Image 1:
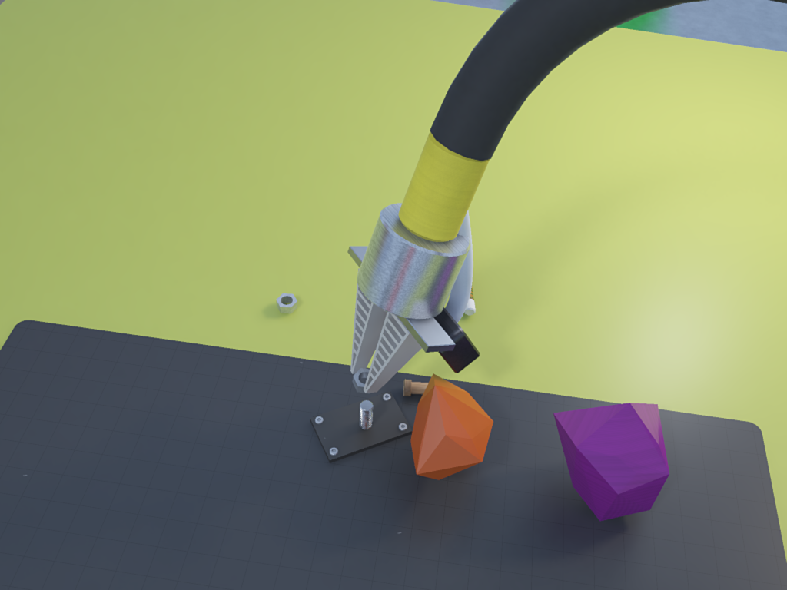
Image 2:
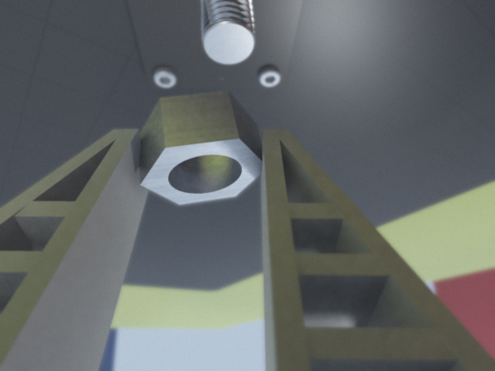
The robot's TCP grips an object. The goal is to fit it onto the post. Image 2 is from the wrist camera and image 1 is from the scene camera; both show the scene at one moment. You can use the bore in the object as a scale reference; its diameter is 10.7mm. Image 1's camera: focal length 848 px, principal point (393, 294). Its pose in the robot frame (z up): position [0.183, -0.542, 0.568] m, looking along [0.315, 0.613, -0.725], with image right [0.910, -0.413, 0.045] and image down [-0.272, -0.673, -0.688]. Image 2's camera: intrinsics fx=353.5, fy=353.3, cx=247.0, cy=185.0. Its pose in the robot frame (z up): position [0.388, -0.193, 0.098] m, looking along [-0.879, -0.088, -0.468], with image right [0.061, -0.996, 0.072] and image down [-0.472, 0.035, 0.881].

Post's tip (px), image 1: (366, 405)
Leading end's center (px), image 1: (364, 383)
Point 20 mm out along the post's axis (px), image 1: (367, 389)
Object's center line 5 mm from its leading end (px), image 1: (365, 380)
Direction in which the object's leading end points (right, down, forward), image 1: [-0.11, 0.60, 0.79]
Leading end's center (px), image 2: (198, 129)
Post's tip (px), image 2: (229, 44)
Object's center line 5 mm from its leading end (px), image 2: (202, 155)
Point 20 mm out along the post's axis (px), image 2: (235, 133)
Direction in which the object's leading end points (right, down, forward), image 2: [-0.19, -0.86, 0.47]
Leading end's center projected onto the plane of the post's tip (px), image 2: (197, 43)
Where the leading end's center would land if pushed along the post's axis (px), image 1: (364, 399)
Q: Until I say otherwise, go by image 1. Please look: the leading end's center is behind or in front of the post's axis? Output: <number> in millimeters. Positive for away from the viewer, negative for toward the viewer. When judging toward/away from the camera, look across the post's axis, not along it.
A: 5.4
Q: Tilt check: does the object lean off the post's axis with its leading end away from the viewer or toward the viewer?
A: Away
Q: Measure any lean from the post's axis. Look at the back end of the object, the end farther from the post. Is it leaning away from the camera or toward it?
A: Toward it
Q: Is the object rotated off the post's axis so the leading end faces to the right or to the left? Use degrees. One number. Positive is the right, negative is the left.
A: -4
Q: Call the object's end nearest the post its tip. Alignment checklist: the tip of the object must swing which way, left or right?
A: right
